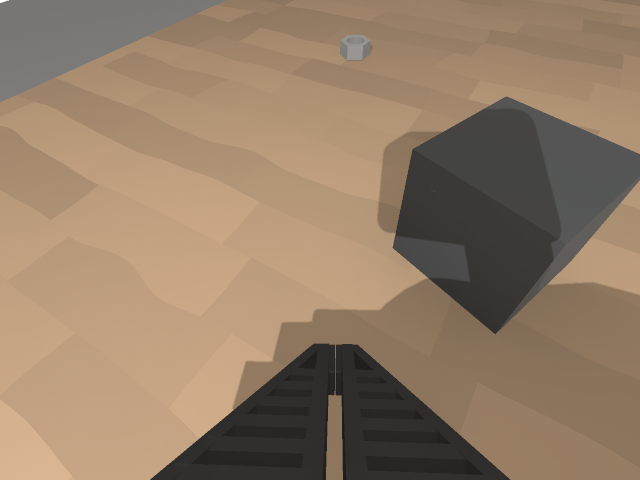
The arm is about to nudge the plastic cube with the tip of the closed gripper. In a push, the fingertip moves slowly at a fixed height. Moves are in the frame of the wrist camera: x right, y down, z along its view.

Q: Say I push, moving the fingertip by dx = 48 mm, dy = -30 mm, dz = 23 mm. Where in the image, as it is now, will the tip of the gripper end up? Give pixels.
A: [464, 253]

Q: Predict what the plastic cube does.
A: It slides along with almost no turn.

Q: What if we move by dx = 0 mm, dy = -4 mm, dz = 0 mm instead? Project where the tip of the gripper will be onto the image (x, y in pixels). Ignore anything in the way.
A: [335, 341]

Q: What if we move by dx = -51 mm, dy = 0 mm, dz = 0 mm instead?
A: [165, 354]
